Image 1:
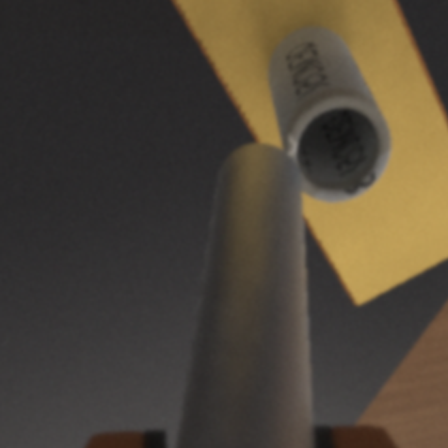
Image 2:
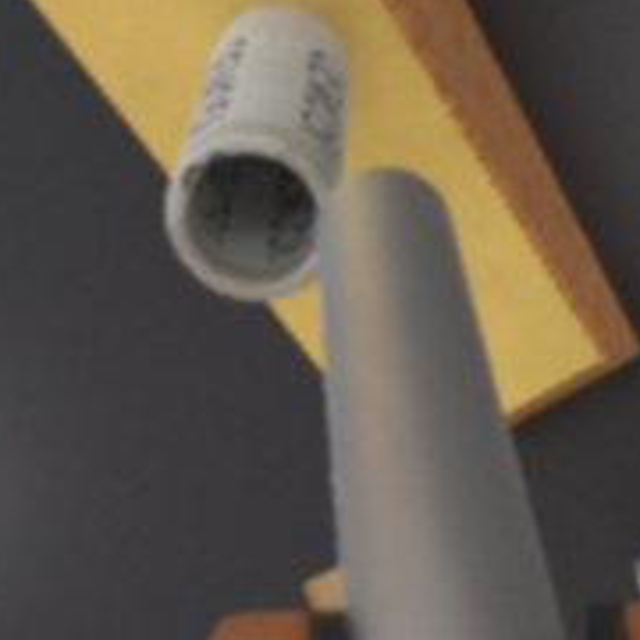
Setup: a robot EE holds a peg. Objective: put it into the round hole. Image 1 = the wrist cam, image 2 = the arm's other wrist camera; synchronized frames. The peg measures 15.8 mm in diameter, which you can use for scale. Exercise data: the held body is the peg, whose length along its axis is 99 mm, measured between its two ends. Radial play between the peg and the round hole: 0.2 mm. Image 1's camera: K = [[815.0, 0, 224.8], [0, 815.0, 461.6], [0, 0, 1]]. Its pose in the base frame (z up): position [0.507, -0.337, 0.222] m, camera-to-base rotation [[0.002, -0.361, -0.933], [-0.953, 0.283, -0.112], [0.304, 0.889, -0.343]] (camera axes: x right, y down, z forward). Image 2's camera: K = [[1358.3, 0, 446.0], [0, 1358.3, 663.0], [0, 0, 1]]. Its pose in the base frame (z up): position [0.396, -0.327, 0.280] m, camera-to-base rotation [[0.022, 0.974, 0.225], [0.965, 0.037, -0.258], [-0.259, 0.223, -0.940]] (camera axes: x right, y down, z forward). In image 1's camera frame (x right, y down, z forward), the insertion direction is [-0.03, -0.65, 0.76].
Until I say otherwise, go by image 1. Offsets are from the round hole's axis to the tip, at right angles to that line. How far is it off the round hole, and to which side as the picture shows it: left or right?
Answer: 16 mm to the left

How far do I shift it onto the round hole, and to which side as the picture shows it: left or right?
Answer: 16 mm to the right

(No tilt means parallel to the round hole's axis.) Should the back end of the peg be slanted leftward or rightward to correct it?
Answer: It should be slanted rightward.

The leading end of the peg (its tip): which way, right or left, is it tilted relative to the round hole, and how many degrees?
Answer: Right, 4.4°

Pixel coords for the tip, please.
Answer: [259, 185]

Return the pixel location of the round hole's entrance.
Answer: [338, 152]

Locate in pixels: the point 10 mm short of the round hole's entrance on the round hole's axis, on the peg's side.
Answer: [345, 171]

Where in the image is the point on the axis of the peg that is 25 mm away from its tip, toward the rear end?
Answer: [255, 246]

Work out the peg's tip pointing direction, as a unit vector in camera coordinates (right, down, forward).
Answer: [0.05, -0.65, 0.75]

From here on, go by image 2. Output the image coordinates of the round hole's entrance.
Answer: [252, 222]

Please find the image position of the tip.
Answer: [384, 235]

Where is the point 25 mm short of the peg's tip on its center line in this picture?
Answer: [402, 339]

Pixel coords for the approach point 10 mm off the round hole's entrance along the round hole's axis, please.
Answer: [245, 258]

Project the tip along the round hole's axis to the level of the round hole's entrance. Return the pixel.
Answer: [384, 200]

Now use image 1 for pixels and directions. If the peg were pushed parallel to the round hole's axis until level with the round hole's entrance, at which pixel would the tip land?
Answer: [256, 165]

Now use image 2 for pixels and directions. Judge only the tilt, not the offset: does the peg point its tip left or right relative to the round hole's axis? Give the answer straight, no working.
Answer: left
